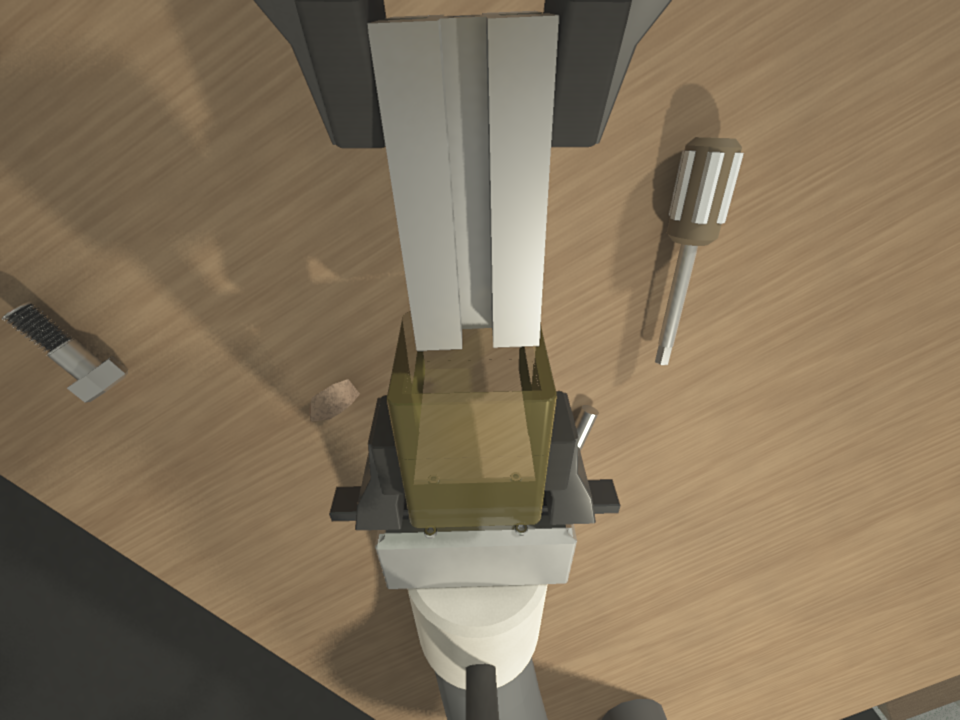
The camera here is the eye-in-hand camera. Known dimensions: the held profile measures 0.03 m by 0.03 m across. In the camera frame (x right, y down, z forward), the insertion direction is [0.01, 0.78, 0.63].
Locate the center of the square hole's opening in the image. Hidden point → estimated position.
[471, 349]

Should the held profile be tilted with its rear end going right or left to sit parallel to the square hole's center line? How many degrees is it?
Right, 1.3°

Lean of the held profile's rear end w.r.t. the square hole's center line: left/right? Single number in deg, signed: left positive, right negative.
1.3

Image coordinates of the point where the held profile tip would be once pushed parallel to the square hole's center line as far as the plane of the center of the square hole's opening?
[477, 346]

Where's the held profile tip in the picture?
[476, 314]

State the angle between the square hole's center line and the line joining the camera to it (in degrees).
52.5°

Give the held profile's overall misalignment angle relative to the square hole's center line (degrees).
1.3°
